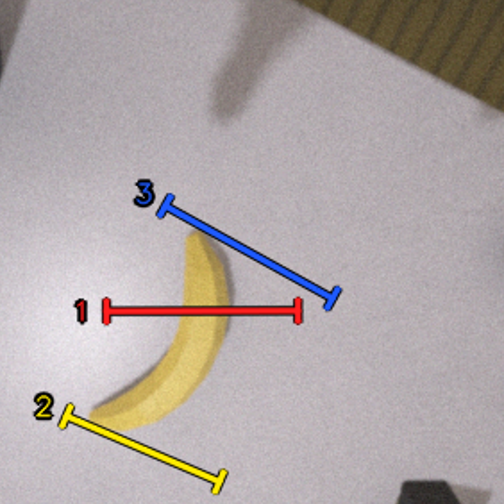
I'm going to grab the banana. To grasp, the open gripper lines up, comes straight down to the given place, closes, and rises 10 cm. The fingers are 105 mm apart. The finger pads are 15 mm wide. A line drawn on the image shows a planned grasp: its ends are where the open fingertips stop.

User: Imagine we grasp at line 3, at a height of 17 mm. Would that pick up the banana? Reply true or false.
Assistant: false
